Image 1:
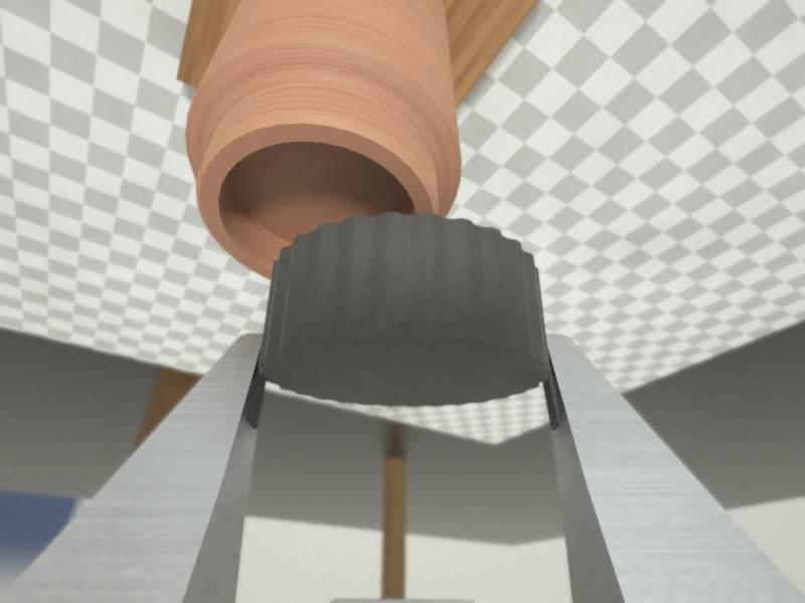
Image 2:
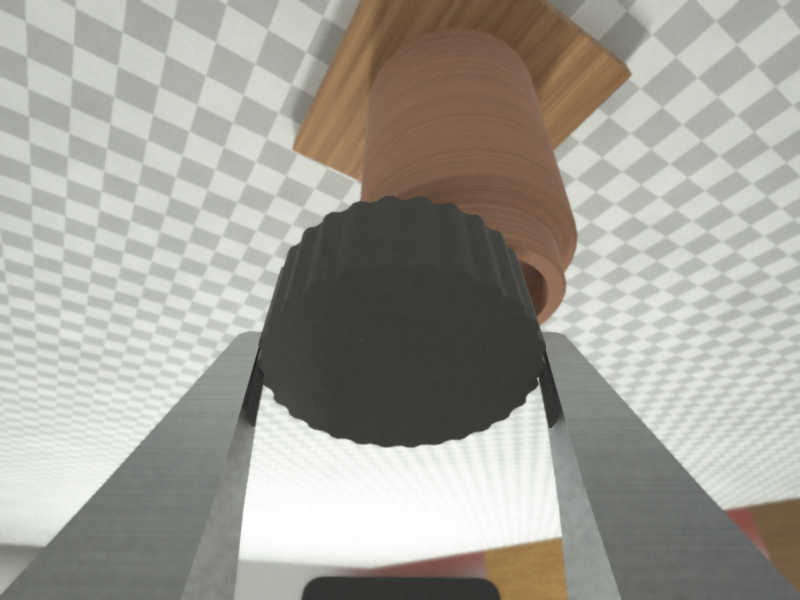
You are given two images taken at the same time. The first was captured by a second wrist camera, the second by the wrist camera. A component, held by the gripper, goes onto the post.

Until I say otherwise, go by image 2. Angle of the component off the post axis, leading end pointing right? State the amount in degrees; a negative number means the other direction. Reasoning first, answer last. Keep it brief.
Leading end at (401, 303)
20 mm back along its center line: (401, 374)
If it were straight, that would be at (400, 385)
The difference has a component of 3.0 px right
At about 5.09 px/mm, that's 3.0 / 5.09 = 0.6 mm
Its tail end leans asin(0.6 / 20) = 2° that way, so its leading end points left
Answer: -2
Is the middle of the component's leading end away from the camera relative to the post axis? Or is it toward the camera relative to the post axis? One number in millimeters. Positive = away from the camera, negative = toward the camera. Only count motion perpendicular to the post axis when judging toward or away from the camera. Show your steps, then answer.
Image 2: leading end at (401, 303), post at (468, 304)
Image 1: leading end at (405, 286), post at (320, 225)
Let g be the gap along the axis, d the offset away from image 2's camera, and s the offset to the right in image 2
s ≈ -16.0 mm
In image 2 it looks -1.7 mm out along the axis: 0.82 g + 0.57 d + 0.05 s = -1.7
In image 1 it looks 9.4 mm out along the axis: 0.72 g - 0.65 d + 0.24 s = 9.4
Solving: g = 7.4 mm, d = -12.2 mm
Answer: -12.2
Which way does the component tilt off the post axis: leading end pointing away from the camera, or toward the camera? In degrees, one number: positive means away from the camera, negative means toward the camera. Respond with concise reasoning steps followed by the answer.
If it were straight, the component would be seen about 55° from end-on
It's seen about 43° from end-on
Its tail end leans 55 - 43 = 12° toward the camera, so its leading end points away from the camera
Answer: 12
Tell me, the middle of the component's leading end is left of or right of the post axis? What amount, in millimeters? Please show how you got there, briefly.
Leading end at (401, 303), post at (468, 304)
Gap along the axis ≈ 7.3 mm
Pushed straight on, it lands at (401, 277)
Its miss has a component of 66.1 px left
Scale that way ≈ 4.12 px/mm
Offset = 66.1 / 4.12 = 16.0 mm
Answer: Left, 16.0 mm
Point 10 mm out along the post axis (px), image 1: (314, 263)
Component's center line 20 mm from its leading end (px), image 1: (403, 379)
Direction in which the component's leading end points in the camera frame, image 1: [0.01, -0.92, 0.40]
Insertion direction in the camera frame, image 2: [0.00, -0.81, 0.58]
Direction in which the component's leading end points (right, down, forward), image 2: [-0.01, -0.67, 0.74]
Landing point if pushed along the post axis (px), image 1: (405, 260)
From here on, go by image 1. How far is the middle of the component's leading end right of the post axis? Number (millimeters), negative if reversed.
18.3
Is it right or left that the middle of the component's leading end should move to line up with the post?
Left
